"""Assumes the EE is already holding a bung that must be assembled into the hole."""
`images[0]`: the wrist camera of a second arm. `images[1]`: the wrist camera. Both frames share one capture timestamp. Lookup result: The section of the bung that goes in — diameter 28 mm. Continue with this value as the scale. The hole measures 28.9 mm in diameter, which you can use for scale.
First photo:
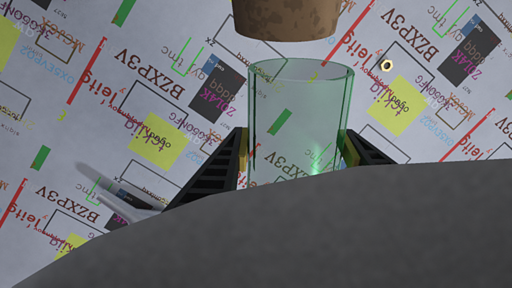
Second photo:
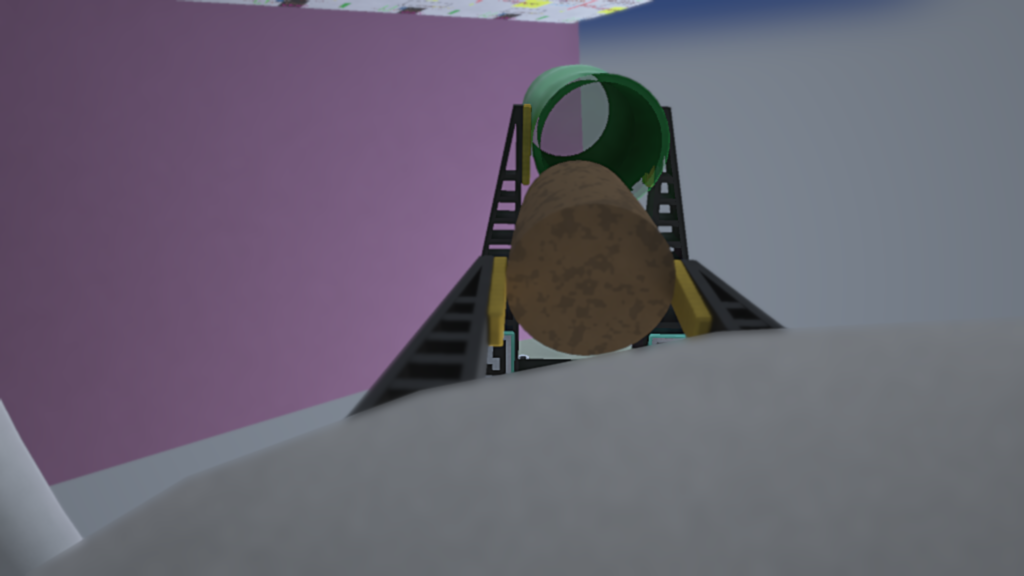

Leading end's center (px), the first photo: [284, 28]
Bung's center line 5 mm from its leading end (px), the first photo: [285, 6]
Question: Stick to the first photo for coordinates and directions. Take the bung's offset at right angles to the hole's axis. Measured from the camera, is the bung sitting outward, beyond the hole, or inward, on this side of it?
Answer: Inward
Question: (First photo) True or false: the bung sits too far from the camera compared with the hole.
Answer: False
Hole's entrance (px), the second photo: [601, 145]
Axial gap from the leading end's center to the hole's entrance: 13 mm
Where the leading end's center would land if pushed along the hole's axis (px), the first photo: [281, 79]
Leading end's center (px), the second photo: [575, 214]
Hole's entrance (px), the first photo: [300, 68]
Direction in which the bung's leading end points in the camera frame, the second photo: [0.03, -0.45, 0.89]
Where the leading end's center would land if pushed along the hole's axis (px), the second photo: [571, 203]
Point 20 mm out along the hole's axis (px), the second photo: [613, 156]
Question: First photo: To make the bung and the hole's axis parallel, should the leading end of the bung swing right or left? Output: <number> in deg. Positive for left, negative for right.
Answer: 0
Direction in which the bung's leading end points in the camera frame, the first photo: [0.00, 0.83, 0.55]
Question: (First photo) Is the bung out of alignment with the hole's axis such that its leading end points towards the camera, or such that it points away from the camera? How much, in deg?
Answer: 7° away
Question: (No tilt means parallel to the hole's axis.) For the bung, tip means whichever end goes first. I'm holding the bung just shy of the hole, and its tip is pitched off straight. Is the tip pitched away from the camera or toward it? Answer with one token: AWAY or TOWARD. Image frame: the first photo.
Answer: AWAY
